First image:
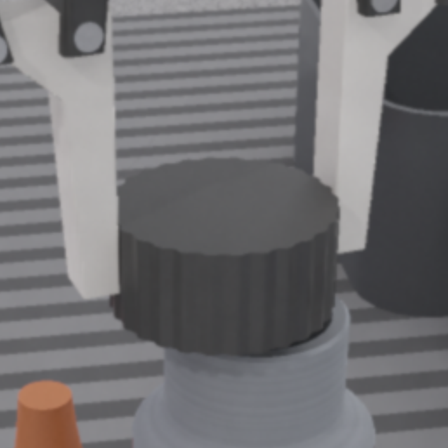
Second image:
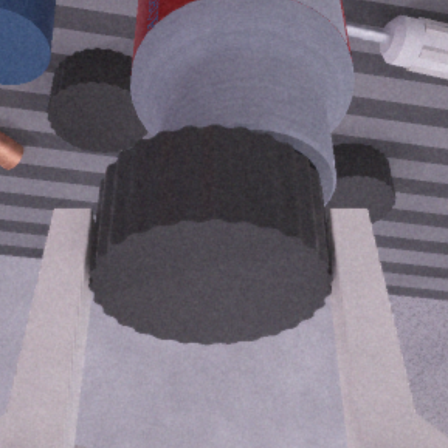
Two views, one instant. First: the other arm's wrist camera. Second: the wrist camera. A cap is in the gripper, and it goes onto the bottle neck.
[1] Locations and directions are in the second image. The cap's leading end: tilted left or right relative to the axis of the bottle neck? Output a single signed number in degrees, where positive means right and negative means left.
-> 0
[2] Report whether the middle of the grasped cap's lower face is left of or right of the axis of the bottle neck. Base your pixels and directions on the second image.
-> Left
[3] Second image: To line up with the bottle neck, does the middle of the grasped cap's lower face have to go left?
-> No
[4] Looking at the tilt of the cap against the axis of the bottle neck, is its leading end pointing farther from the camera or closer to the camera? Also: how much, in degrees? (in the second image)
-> 0 deg
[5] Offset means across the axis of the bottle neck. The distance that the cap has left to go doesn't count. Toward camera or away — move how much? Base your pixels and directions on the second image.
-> 1 mm away from the camera.
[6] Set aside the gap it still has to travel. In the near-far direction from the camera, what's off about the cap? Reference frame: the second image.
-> It's too near the camera.
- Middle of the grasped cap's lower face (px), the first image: (221, 299)
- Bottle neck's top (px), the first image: (256, 312)
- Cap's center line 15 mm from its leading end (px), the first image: (222, 222)
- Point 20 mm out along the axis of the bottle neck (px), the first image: (259, 209)
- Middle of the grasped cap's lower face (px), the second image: (210, 200)
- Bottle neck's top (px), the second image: (245, 188)
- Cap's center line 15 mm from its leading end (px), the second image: (210, 271)
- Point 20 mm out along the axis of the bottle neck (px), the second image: (249, 282)
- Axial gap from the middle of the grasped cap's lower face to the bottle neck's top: 3 mm
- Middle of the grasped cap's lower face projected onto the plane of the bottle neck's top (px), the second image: (210, 185)
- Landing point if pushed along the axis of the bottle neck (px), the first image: (221, 316)
